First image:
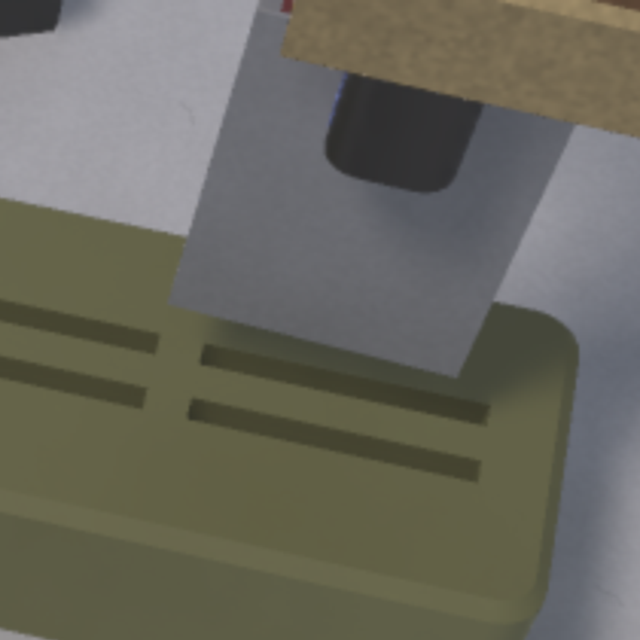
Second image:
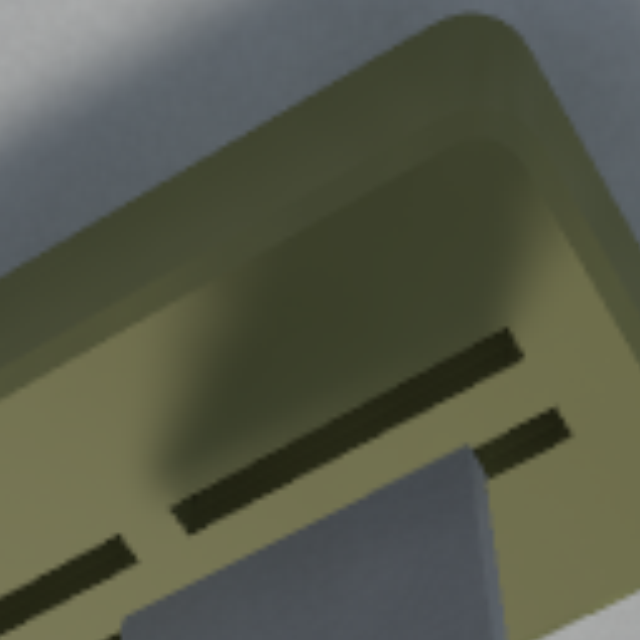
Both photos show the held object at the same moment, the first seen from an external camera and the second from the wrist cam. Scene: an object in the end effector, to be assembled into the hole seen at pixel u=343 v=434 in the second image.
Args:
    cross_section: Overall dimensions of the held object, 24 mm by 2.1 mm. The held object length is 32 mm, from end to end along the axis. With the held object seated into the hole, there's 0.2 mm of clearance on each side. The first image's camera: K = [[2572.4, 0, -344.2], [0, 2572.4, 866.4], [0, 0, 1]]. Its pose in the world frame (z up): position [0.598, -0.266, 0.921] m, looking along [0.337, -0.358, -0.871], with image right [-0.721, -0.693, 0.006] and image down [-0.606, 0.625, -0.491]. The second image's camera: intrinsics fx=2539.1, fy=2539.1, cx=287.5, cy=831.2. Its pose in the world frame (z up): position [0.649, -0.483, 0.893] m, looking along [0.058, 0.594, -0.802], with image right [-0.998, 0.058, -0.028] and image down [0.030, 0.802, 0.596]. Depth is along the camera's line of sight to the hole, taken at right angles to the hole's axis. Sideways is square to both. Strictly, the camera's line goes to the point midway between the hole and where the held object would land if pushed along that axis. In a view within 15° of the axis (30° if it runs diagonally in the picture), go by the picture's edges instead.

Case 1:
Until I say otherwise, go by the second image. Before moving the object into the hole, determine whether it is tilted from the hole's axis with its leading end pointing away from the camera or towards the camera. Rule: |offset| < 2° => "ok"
ok
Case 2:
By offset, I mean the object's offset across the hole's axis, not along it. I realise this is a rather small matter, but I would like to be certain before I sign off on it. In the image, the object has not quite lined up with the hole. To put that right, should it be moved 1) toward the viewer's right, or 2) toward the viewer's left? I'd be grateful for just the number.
1
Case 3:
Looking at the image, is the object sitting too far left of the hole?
Yes
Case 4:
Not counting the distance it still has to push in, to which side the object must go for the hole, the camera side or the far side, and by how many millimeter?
To the camera side, 3.7 mm.
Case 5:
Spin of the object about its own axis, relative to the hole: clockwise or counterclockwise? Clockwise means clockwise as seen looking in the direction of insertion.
clockwise
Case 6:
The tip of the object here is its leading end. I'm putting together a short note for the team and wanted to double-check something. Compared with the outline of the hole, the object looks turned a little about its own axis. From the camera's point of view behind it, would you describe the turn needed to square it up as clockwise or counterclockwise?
Counterclockwise
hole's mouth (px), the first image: (344, 384)
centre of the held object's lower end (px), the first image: (312, 332)
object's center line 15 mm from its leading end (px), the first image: (361, 205)
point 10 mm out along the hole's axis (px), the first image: (373, 303)
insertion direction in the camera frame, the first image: [-0.01, 0.49, 0.87]
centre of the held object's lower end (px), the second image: (300, 544)
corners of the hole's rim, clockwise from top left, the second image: (168, 507), (507, 326), (526, 358), (189, 536)
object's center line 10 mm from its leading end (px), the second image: (301, 632)
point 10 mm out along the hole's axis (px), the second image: (341, 514)
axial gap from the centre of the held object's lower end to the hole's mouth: 7.2 mm
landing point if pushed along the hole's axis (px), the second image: (302, 486)
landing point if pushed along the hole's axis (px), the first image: (293, 390)
